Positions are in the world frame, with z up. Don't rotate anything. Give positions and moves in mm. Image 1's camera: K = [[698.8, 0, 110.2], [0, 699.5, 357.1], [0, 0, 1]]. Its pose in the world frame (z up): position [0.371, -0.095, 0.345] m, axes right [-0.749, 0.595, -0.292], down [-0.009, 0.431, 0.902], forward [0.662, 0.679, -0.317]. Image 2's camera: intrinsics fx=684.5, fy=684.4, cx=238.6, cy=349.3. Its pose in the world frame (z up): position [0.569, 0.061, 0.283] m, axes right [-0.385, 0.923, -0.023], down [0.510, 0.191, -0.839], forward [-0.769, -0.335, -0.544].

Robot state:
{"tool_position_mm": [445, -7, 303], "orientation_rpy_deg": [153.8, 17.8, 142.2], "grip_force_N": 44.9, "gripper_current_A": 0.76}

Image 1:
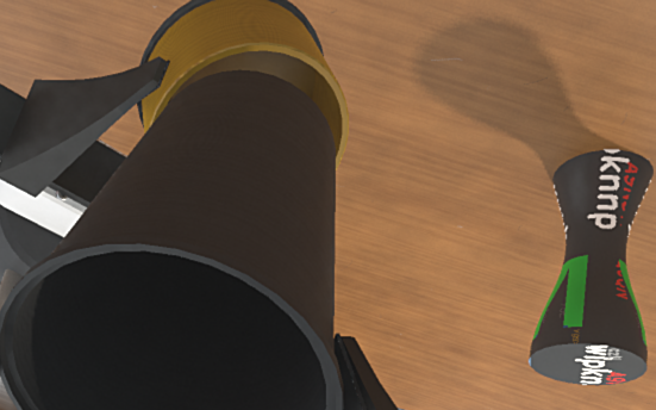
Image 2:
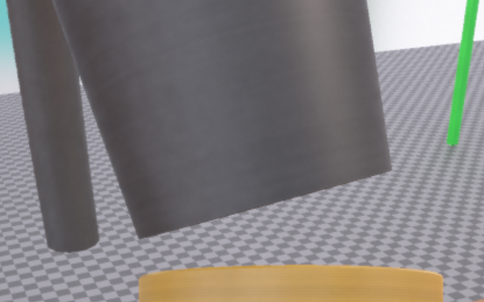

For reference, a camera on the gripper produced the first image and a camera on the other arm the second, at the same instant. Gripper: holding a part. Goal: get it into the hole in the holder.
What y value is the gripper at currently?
-7 mm
